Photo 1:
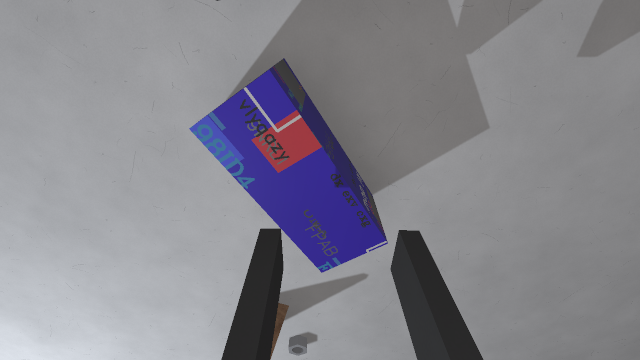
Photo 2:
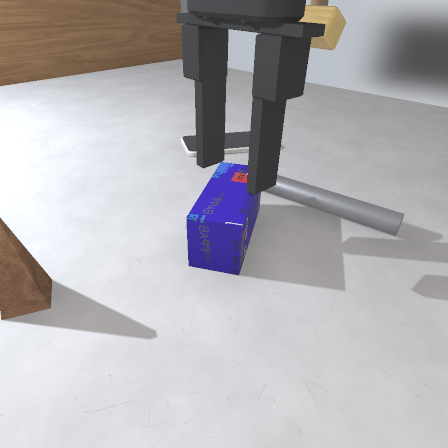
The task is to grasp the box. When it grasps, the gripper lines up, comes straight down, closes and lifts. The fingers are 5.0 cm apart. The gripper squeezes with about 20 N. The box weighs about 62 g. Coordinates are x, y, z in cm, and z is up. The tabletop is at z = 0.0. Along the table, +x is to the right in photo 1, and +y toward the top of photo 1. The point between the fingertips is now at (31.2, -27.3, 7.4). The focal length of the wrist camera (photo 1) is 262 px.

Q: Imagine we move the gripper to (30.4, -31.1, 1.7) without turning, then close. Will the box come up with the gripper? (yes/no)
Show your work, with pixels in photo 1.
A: Open fingertips: (284, 228) and (354, 228)
Their height above the table: 1.7 cm
Way in: a finger hits the box at (364, 253).
Answer: no
